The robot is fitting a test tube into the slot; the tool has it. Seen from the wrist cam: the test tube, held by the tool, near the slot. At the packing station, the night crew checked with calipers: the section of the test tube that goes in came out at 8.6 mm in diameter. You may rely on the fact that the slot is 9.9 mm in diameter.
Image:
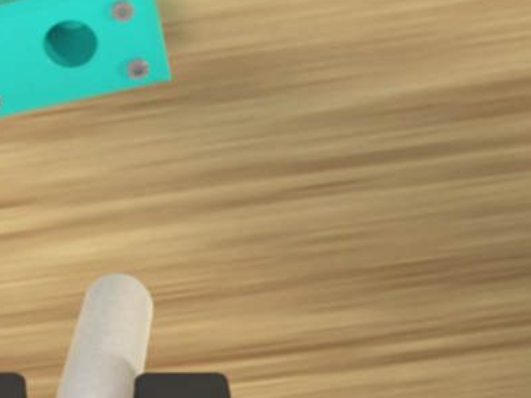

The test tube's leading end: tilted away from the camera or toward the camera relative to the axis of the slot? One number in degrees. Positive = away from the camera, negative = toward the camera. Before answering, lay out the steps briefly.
Leading end at (119, 301)
10 mm back along its center line: (108, 347)
If it were straight, that would be at (123, 361)
The difference has a component of 12.9 px toward the camera
At about 6.44 px/mm, that's 12.9 / 6.44 = 2.0 mm
Its rear end leans asin(2.0 / 10) = 12° that way, so its leading end points away from the camera
Answer: +12
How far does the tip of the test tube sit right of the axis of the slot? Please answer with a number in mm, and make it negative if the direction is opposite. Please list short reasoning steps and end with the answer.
Leading end at (119, 301), slot at (70, 45)
Gap along the axis ≈ 66.6 mm
Pushed straight in, it lands at (103, 48)
Its miss has a component of 32.6 px right
Scale that way ≈ 5.39 px/mm
Offset = 32.6 / 5.39 = 6.0 mm
Answer: +6.0
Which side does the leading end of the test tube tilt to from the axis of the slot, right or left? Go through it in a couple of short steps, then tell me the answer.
Leading end at (119, 301)
10 mm back along its center line: (108, 347)
If it were straight, that would be at (123, 361)
The difference has a component of 13.9 px left
At about 8.59 px/mm, that's 13.9 / 8.59 = 1.6 mm
Its rear end leans asin(1.6 / 10) = 9° that way, so its leading end points right
Answer: right
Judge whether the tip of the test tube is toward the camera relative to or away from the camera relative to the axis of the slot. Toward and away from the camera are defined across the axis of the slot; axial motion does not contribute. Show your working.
Leading end at (119, 301), slot at (70, 45)
Gap along the axis ≈ 66.6 mm
Pushed straight in, it lands at (103, 48)
Its miss has a component of 3.8 px away from the camera
Scale that way ≈ 4.75 px/mm
Offset = 3.8 / 4.75 = 0.8 mm
Answer: away
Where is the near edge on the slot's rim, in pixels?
(69, 21)
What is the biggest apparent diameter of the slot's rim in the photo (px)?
53 px
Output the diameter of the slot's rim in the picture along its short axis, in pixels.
47 px
